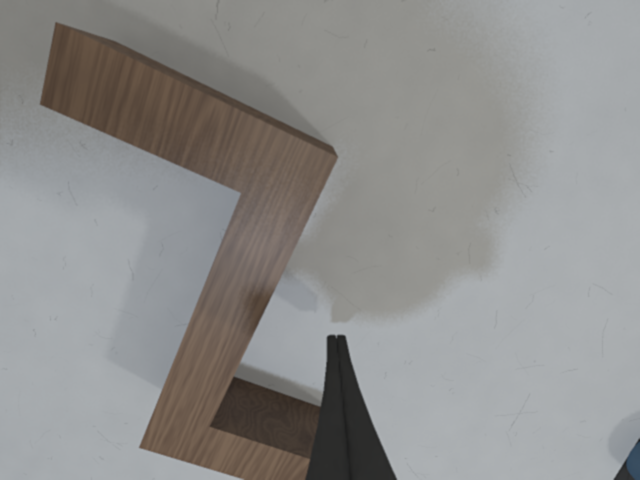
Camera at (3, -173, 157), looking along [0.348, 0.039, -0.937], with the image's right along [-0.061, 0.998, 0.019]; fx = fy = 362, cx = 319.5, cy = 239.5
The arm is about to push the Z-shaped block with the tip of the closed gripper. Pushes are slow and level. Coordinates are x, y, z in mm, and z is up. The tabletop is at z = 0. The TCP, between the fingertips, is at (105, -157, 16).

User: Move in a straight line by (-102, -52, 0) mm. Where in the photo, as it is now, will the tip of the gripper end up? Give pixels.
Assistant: (215, 99)

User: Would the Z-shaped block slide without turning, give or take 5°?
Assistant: No.
